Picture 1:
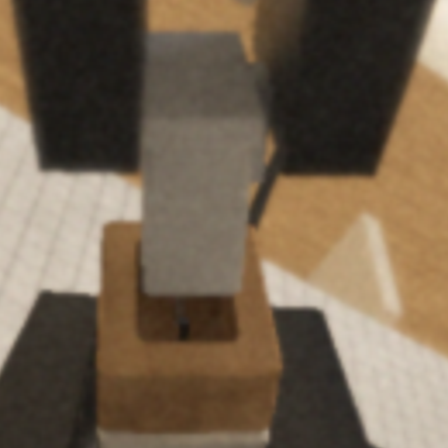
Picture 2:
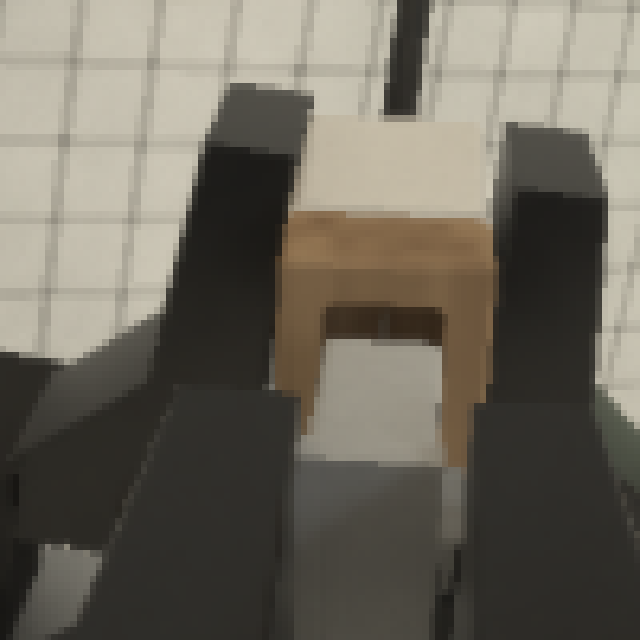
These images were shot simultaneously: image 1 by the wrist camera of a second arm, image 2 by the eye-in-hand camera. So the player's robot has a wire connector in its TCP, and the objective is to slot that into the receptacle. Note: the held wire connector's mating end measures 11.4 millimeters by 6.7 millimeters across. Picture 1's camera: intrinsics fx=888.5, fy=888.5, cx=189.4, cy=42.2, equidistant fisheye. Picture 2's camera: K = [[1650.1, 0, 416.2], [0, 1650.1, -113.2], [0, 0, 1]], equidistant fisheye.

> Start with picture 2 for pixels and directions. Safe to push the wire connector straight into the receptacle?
Yes. It's lined up and straight, so slide it straight in.

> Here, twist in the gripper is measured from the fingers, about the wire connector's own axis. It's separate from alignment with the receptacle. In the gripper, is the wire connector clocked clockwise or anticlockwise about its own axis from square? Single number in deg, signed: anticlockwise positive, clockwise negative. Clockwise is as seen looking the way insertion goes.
0.0
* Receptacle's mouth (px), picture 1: (184, 287)
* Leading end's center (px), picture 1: (187, 247)
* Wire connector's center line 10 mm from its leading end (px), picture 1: (193, 129)
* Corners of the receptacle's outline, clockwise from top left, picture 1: (134, 238), (225, 239), (241, 343), (136, 343)
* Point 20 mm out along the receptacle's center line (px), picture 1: (203, 49)
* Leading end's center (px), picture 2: (379, 424)
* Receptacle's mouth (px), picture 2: (381, 391)
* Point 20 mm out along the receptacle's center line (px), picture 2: (370, 594)
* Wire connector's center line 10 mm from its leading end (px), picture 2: (369, 519)
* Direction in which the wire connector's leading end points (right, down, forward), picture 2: [0.03, -0.21, 0.98]
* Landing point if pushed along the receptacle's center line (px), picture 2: (381, 390)
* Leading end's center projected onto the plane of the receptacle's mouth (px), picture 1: (184, 286)

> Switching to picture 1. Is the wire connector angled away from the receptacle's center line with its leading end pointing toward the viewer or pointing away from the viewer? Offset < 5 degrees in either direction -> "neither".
neither

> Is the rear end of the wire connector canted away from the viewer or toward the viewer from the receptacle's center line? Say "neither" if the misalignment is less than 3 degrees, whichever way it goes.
neither
